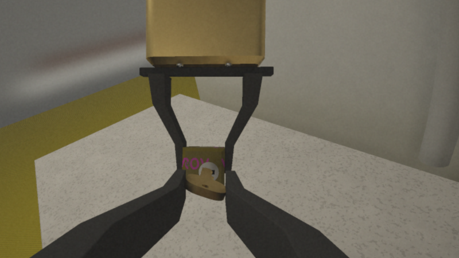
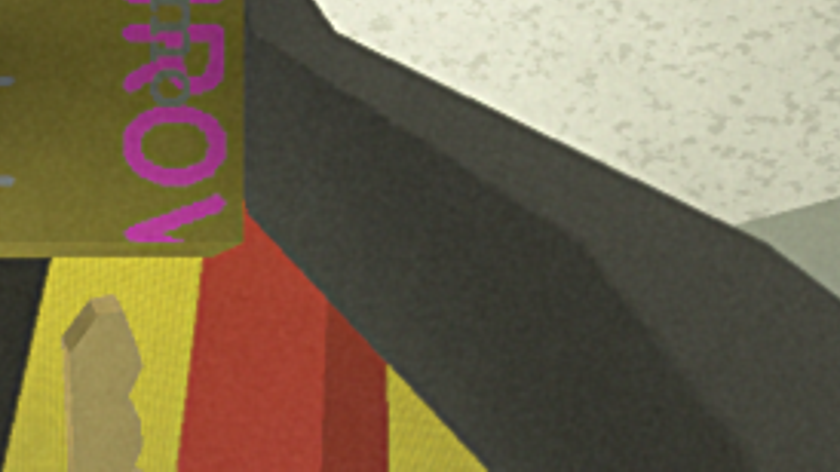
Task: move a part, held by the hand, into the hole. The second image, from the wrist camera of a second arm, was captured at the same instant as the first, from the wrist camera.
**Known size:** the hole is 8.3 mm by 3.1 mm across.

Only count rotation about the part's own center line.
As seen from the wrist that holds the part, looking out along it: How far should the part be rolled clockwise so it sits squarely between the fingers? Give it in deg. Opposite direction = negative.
-17
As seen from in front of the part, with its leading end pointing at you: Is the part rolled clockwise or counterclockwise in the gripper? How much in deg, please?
17° counterclockwise
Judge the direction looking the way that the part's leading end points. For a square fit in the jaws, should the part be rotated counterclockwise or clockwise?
counterclockwise
